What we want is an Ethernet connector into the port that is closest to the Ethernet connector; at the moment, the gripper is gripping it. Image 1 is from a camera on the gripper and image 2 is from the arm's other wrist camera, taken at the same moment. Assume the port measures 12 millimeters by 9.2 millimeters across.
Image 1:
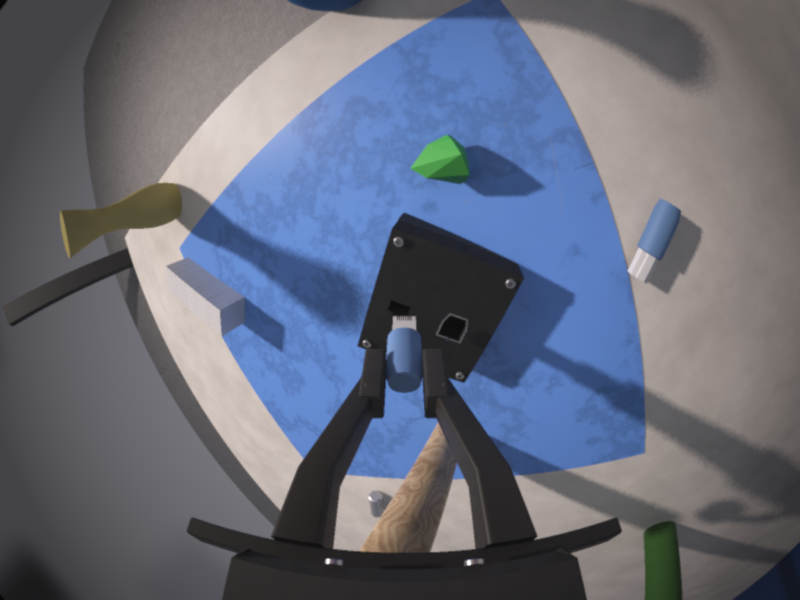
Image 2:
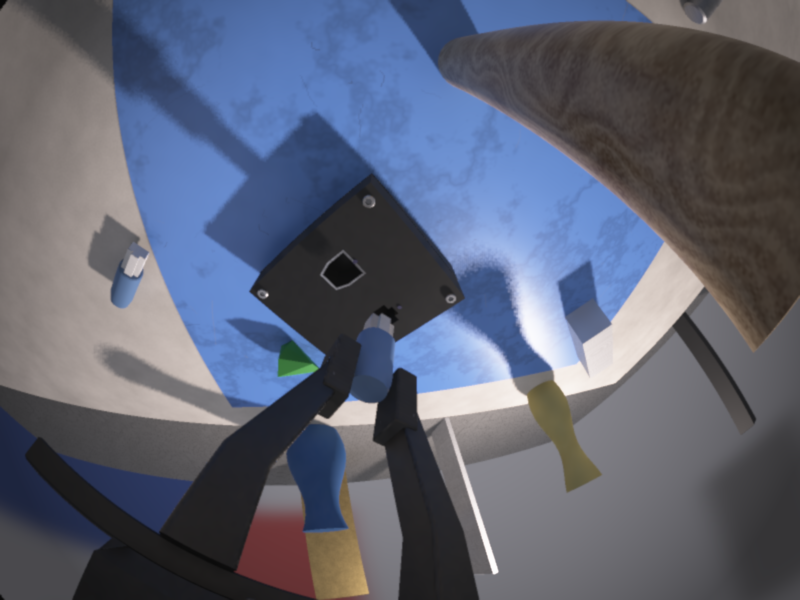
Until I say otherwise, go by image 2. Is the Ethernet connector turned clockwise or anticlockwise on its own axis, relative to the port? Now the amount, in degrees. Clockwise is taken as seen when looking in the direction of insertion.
17 degrees anticlockwise

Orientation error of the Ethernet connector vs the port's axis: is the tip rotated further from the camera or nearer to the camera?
Further

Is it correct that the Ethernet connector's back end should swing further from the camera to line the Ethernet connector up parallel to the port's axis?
Yes

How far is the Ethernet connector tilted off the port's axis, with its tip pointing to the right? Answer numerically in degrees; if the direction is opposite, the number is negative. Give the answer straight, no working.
6

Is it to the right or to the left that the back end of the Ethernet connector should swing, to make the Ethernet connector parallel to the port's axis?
Right

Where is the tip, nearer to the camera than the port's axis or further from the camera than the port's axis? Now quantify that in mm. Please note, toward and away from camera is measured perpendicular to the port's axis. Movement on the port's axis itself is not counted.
3.4 mm nearer

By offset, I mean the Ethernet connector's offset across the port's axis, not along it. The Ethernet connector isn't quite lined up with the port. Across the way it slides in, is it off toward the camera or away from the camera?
toward
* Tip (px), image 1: (404,321)
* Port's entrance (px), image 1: (399,308)
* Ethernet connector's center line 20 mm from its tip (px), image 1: (404,345)
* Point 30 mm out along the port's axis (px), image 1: (388,340)
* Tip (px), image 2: (379,324)
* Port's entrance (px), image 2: (386,316)
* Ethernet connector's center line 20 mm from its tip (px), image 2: (374,349)
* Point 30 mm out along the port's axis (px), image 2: (388,358)
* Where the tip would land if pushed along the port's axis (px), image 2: (379,310)
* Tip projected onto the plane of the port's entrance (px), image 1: (407,311)

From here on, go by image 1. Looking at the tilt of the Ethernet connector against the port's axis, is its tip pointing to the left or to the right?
Left

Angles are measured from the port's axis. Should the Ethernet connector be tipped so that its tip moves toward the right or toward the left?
Its tip should move toward the right.
